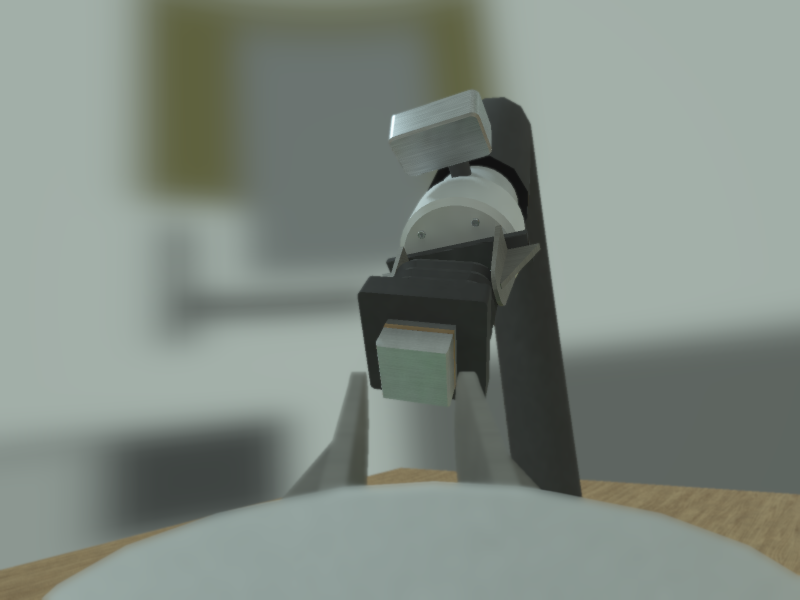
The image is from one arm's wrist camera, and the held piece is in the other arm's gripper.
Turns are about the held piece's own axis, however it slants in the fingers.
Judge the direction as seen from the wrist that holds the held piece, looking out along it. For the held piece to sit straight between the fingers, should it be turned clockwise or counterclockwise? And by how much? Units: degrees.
16 deg clockwise
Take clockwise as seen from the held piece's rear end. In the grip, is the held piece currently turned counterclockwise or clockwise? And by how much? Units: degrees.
16 deg counterclockwise
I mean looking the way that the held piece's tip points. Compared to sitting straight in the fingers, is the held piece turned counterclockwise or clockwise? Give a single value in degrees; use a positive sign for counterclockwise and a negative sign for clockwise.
16
